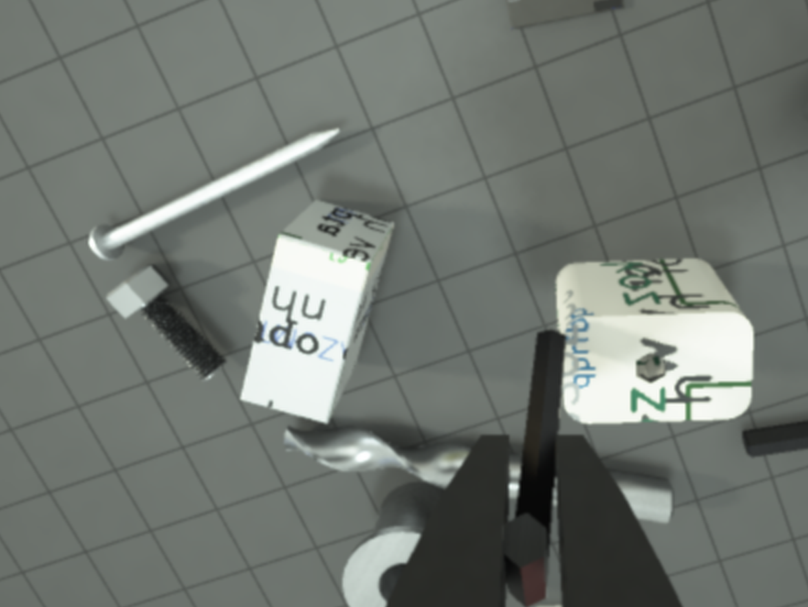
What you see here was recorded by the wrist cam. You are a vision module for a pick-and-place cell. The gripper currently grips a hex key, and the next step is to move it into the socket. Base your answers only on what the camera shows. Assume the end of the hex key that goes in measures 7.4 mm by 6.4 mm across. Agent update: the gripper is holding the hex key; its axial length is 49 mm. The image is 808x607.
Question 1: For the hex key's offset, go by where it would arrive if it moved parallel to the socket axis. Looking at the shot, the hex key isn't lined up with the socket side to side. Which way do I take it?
Right

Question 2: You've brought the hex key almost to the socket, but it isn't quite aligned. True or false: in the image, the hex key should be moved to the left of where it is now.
False

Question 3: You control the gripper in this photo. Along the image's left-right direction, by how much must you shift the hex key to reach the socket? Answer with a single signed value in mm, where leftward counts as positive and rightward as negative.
-20 mm

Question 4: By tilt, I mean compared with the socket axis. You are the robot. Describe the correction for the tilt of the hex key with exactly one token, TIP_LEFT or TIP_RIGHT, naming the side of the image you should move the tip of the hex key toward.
TIP_LEFT

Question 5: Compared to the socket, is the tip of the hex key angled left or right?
Right.

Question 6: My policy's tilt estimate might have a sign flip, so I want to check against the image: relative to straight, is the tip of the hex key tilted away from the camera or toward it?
The tip is tilted toward the camera.

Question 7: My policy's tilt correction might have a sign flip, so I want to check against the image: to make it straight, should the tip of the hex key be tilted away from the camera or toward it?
The tip should be tilted away from the camera.

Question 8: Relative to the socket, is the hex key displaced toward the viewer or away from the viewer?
Toward the viewer

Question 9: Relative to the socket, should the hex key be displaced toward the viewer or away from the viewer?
Away from the viewer
